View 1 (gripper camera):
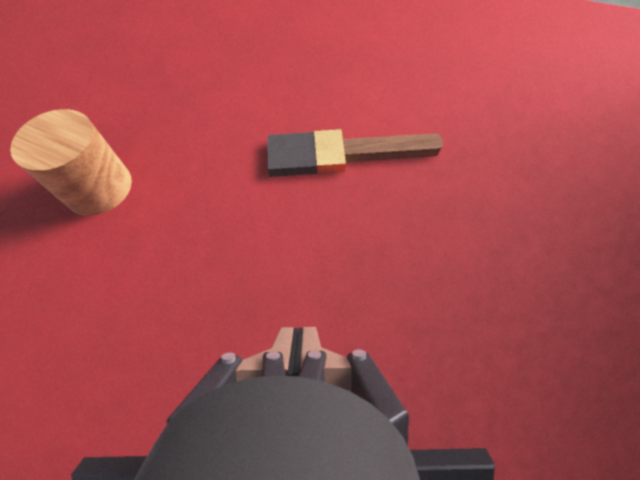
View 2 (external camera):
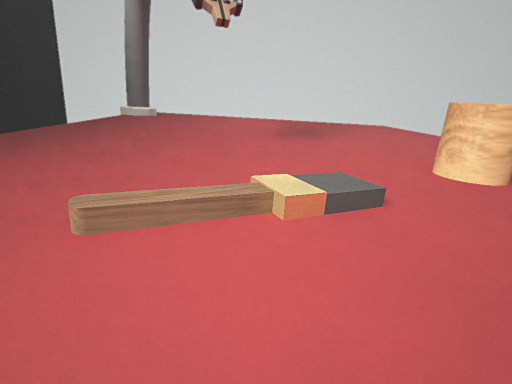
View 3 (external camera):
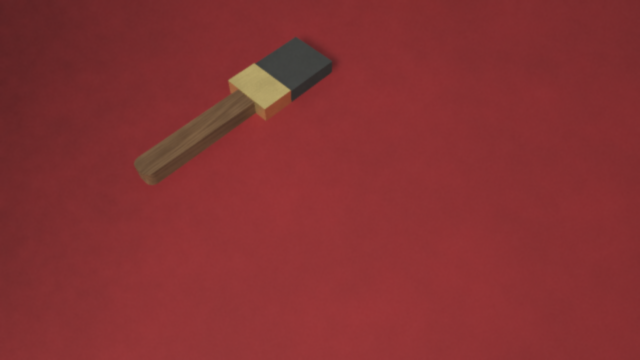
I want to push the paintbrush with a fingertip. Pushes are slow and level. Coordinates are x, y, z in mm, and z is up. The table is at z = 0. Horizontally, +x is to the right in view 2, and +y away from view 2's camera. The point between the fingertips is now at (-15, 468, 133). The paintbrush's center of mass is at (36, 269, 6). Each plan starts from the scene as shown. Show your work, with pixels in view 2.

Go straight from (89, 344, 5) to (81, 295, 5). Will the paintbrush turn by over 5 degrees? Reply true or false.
Center of mass: (268, 196)
Path: (330, 172) to (335, 189)
Looking along the push, its line passes 40 mm left of the center of mass.
Pushing on the left turns it clockwise.
Answer: true

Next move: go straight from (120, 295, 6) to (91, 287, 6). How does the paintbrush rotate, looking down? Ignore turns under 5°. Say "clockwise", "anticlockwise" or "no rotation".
Center of mass: (268, 196)
Path: (396, 192) to (354, 193)
Looking along the push, its line passes 3 mm right of the center of mass.
That leaves almost no lever to turn it.
Answer: no rotation
